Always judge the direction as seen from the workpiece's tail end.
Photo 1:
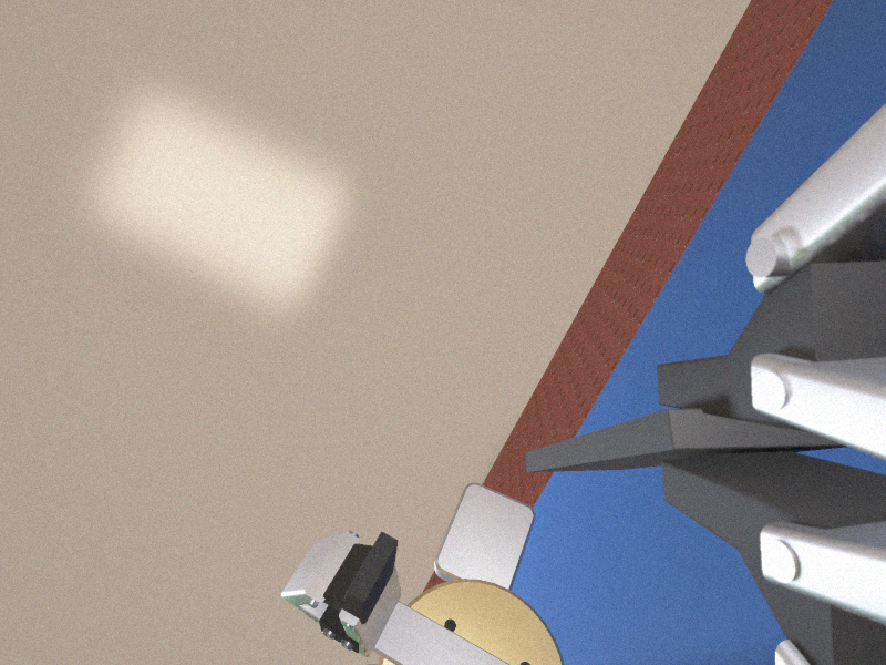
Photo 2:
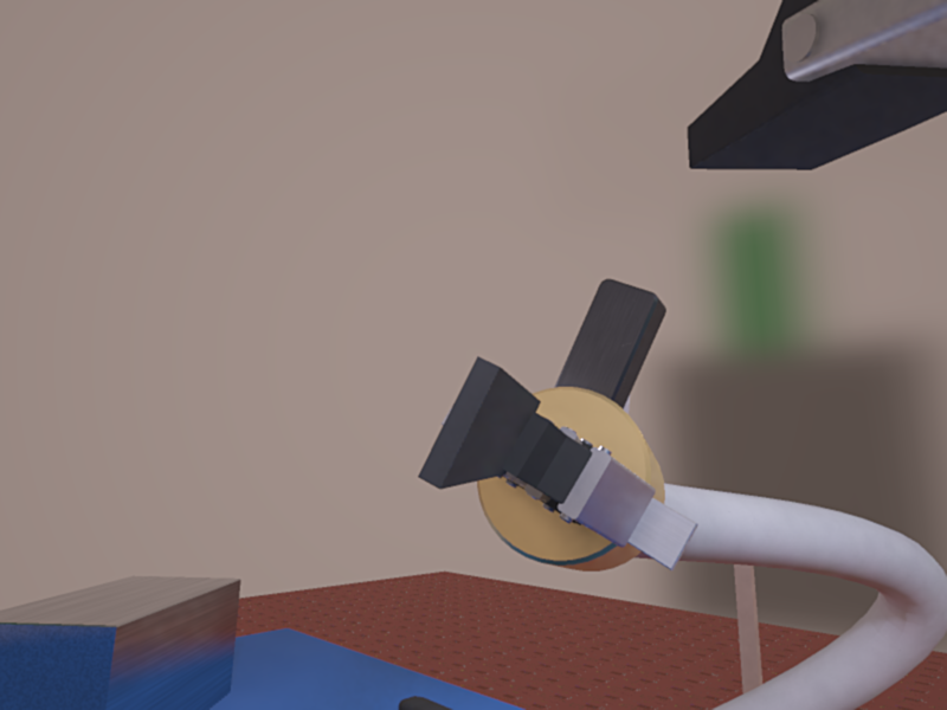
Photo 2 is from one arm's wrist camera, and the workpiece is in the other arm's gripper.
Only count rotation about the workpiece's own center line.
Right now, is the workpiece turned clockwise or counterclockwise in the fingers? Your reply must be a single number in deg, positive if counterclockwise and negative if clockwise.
-3

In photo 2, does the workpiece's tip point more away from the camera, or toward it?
Toward
